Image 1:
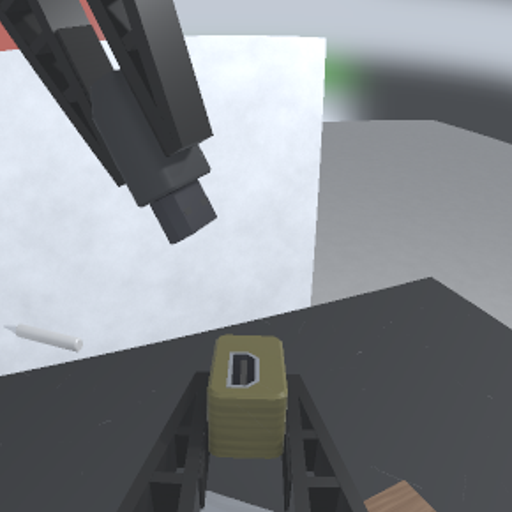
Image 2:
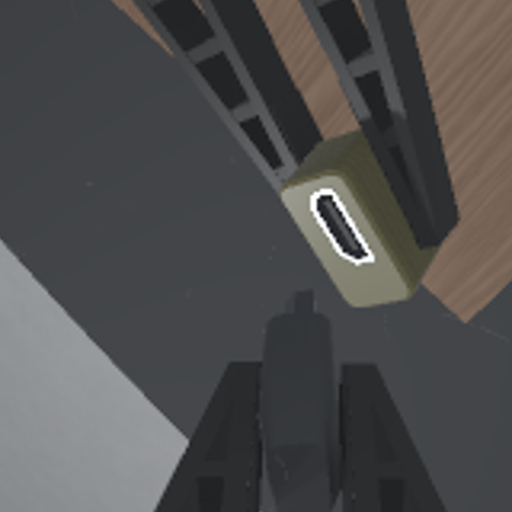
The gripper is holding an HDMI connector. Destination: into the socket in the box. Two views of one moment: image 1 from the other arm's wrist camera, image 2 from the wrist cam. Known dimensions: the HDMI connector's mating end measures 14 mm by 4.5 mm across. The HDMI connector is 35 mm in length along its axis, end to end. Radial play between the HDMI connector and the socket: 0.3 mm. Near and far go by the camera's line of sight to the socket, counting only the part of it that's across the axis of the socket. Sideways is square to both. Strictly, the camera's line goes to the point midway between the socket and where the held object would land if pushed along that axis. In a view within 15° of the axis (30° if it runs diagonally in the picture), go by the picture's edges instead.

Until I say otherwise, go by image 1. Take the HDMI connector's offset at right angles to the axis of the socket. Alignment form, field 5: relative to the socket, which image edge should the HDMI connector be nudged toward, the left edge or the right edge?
Right edge
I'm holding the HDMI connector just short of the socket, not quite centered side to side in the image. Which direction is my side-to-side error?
Leftward.
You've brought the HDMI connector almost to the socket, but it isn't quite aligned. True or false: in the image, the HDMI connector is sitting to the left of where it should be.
True
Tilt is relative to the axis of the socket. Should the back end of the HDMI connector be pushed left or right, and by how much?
Right, 28°
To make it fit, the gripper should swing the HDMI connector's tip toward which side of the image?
Left
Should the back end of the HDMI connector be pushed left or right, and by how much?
Right, 28°
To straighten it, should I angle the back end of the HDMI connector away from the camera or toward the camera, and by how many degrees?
Toward the camera, 6 degrees
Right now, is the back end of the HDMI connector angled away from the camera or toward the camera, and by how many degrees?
Away from the camera, 6 degrees
